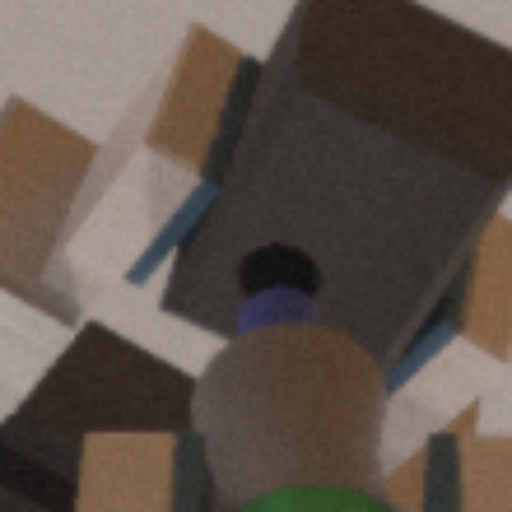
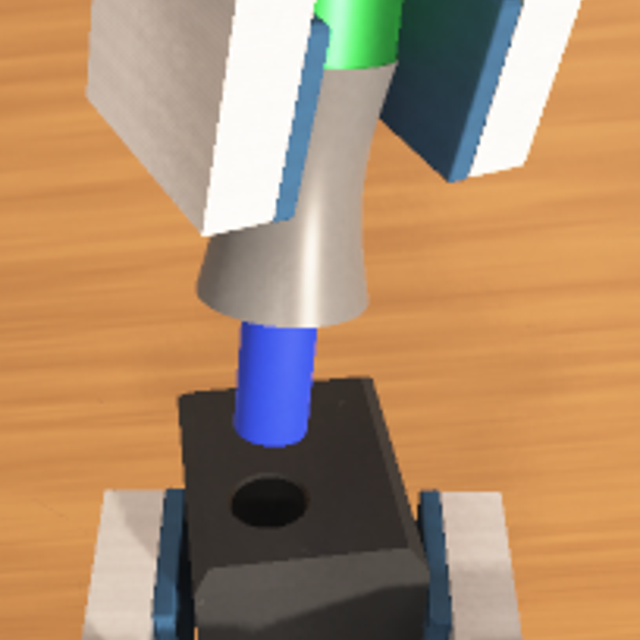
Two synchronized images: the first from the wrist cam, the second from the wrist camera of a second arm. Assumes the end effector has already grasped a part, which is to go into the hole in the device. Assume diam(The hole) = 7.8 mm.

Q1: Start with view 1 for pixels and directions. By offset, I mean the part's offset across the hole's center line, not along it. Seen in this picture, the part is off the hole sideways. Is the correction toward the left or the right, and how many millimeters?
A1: Toward the left, 0.9 mm
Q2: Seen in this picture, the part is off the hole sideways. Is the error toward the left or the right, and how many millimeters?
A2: Toward the right, 0.9 mm
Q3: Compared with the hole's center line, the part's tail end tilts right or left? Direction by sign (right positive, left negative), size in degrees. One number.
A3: 10
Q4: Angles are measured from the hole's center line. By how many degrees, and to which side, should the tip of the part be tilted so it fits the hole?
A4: 10° to the right
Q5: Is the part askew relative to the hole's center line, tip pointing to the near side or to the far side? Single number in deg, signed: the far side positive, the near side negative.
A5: 8
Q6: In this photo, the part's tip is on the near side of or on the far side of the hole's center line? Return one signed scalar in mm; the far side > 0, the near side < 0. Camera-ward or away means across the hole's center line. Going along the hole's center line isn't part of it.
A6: -1.3
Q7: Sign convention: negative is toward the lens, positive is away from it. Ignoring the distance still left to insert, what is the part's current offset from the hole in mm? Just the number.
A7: -1.3
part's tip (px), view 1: [278, 320]
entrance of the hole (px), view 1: [278, 278]
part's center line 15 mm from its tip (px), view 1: [289, 409]
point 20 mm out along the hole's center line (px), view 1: [248, 408]
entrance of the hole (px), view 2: [268, 499]
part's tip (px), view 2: [270, 428]
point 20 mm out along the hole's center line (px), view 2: [262, 342]
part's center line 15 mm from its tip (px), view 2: [282, 290]
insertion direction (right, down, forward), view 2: [0.02, 0.79, 0.62]
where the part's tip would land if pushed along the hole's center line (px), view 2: [272, 489]
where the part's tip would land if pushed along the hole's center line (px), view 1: [290, 270]
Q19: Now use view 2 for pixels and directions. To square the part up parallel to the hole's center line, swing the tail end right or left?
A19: left
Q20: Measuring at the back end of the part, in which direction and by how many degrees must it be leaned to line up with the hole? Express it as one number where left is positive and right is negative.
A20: +6°
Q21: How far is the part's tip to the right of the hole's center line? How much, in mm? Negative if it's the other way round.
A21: 0.4
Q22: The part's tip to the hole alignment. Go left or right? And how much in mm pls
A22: 0.4 mm left
